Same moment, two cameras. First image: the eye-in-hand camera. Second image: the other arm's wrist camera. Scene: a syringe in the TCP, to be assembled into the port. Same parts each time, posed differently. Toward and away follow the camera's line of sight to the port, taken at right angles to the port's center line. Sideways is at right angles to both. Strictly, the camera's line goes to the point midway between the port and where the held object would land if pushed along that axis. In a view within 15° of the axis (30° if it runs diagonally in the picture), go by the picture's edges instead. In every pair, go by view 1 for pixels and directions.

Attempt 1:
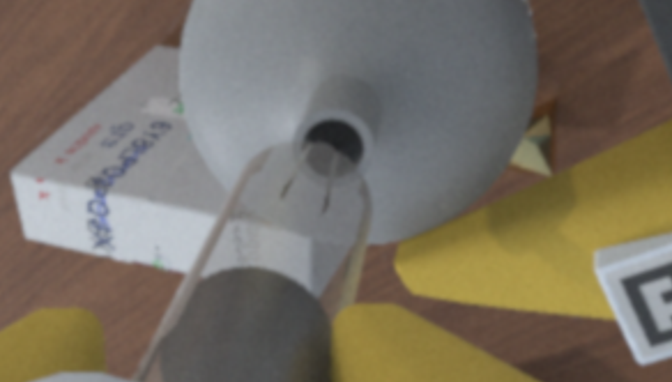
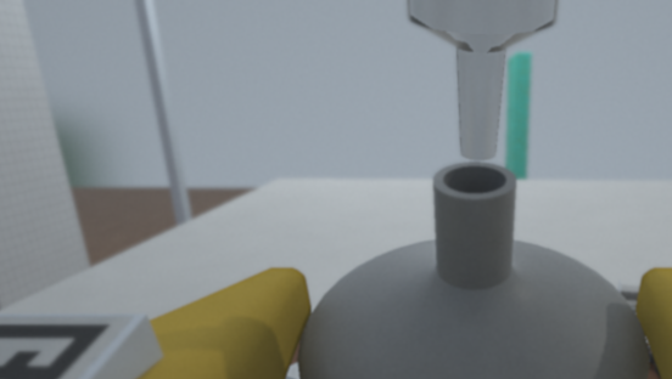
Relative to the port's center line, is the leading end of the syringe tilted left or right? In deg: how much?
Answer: right, 1°

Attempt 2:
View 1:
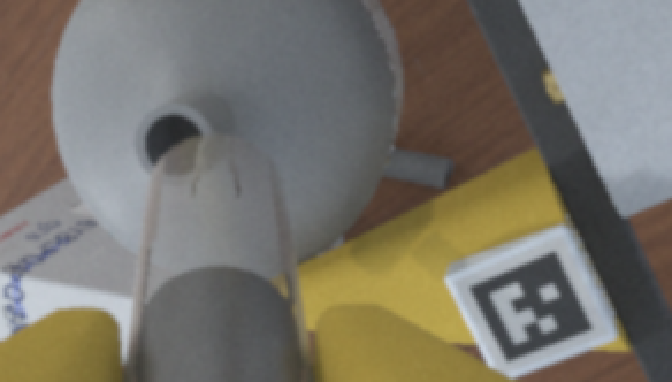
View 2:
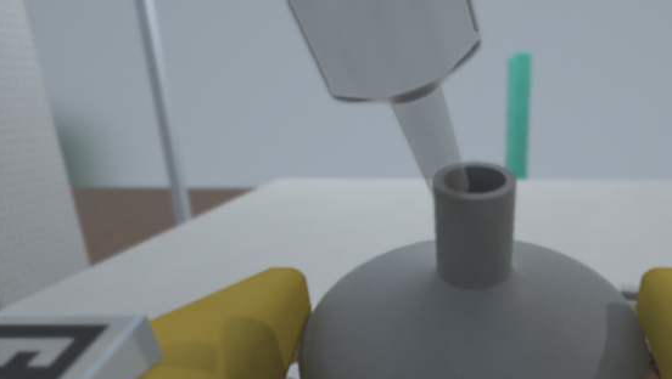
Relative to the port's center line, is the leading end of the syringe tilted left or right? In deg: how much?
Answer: left, 13°

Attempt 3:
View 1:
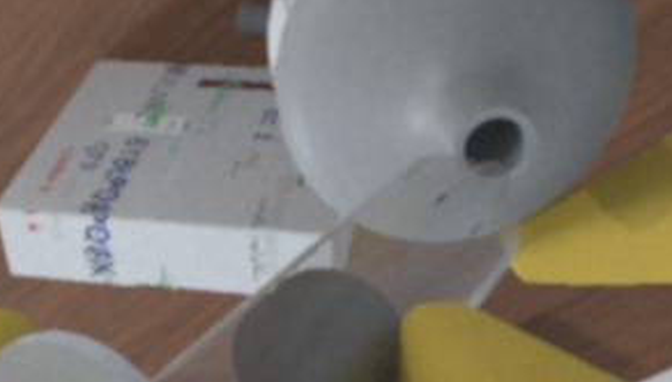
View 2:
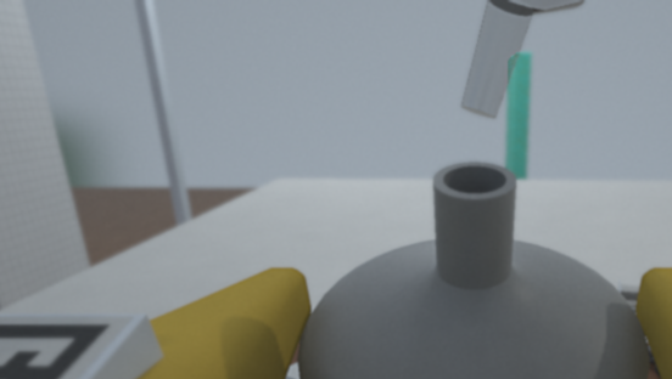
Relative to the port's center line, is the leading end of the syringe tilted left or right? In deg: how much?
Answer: right, 25°

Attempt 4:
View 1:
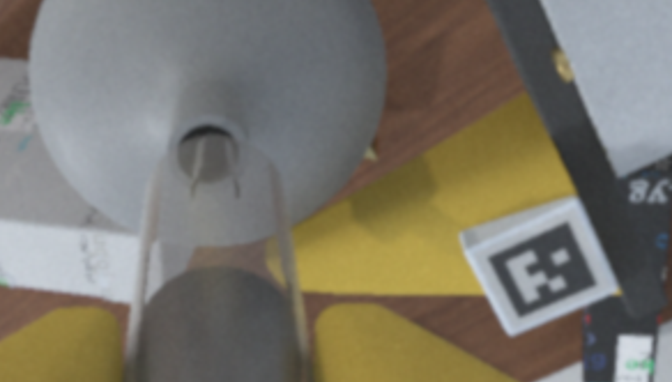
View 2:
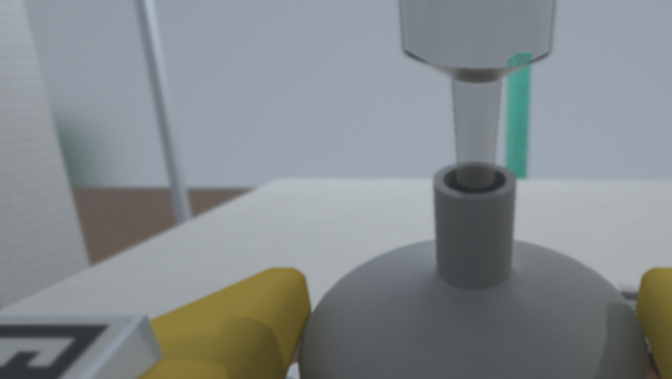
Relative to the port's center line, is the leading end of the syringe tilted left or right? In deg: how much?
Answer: 0°

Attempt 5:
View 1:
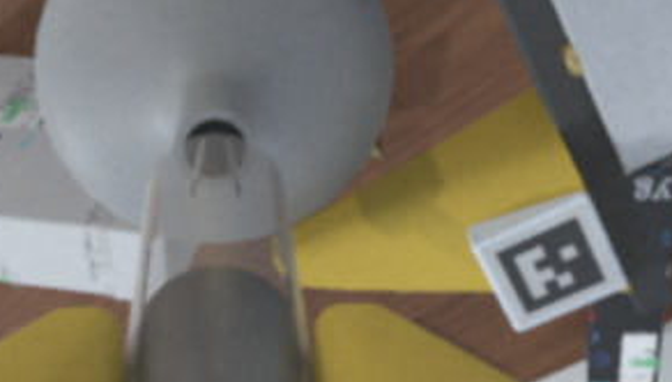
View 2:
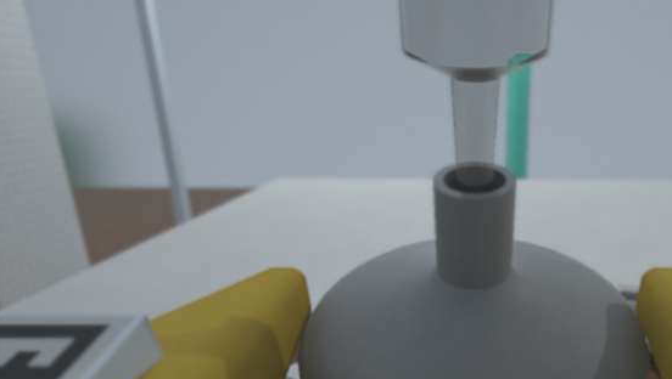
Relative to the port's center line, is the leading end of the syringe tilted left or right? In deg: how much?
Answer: 0°
